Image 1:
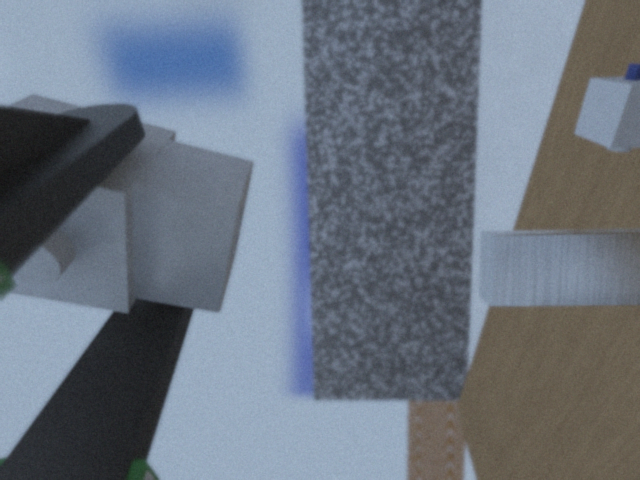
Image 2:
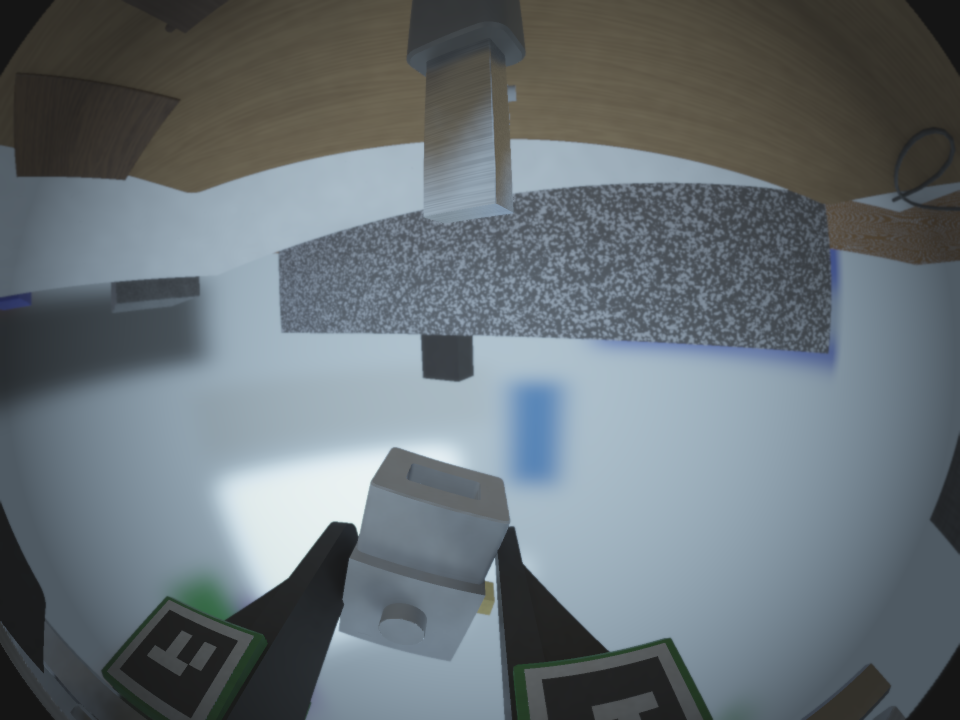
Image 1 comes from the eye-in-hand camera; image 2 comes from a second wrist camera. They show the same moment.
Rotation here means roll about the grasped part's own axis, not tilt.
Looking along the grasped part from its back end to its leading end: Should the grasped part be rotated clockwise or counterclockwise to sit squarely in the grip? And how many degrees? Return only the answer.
0.4° counterclockwise
